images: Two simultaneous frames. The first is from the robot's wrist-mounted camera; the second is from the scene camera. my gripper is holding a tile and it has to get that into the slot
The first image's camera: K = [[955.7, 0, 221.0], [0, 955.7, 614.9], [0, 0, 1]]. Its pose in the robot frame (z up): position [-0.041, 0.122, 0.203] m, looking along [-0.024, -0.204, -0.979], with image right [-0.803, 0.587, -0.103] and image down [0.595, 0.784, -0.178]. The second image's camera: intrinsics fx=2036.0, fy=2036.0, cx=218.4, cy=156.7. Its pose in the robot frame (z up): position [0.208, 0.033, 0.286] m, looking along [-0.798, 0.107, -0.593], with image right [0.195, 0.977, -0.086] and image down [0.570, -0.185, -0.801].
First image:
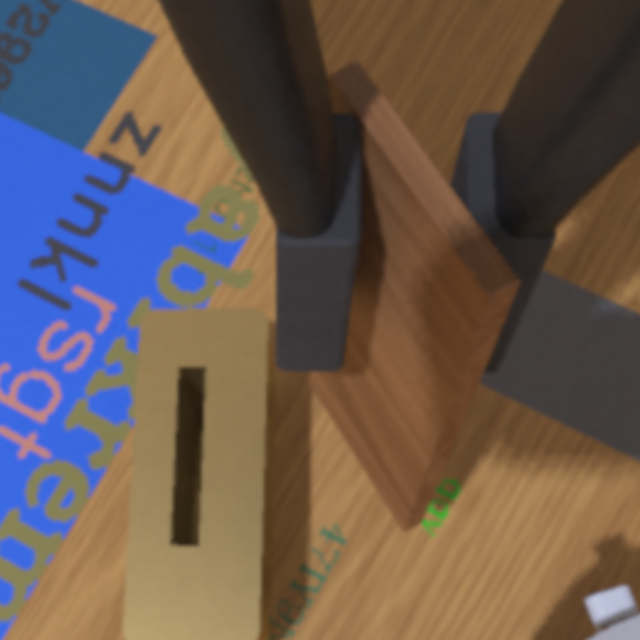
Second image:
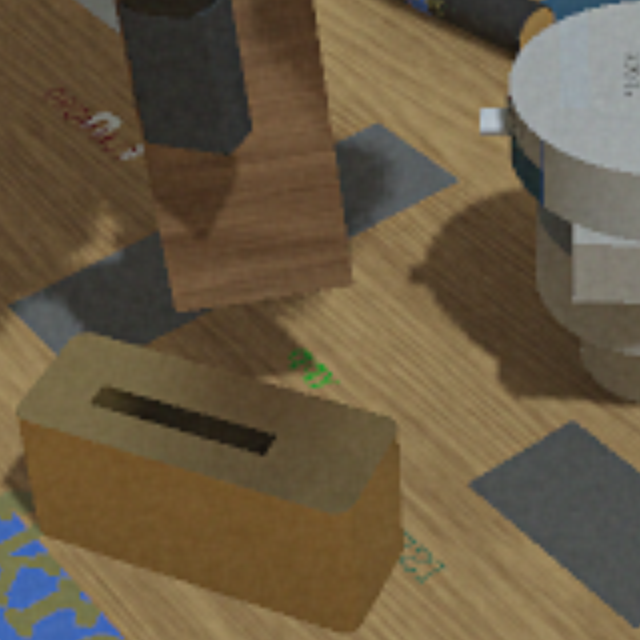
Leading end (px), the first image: [364, 452]
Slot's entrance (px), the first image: [188, 454]
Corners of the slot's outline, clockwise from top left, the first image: [178, 366], [206, 366], [199, 546], [170, 545]
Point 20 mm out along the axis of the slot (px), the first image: [172, 414]
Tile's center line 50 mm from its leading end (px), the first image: [397, 289]
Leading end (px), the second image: [264, 294]
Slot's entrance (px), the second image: [181, 419]
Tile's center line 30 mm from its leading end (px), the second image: [241, 162]
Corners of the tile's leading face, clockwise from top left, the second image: [175, 301], [351, 274], [353, 286], [176, 313]
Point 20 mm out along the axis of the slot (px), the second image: [170, 336]
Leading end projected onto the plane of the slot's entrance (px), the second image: [265, 308]
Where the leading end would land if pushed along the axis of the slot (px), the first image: [363, 458]
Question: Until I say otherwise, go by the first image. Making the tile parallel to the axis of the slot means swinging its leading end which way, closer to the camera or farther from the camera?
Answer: Farther
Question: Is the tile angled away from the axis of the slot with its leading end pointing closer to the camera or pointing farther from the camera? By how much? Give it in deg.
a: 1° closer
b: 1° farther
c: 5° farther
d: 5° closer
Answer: d
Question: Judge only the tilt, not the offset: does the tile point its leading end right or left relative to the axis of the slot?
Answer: Left
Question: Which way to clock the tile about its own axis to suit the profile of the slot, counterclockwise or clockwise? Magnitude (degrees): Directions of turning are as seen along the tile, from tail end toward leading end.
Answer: Clockwise, 30°
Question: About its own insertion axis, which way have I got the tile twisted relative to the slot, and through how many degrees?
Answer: Counterclockwise, through 30 degrees.
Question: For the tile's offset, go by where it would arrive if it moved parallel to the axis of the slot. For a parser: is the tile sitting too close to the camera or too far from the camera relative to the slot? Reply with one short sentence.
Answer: It is too close to the camera.
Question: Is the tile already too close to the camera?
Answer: Yes
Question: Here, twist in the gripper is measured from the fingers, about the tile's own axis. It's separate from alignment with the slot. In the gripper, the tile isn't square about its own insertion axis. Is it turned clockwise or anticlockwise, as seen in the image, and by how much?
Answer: anticlockwise, 30°
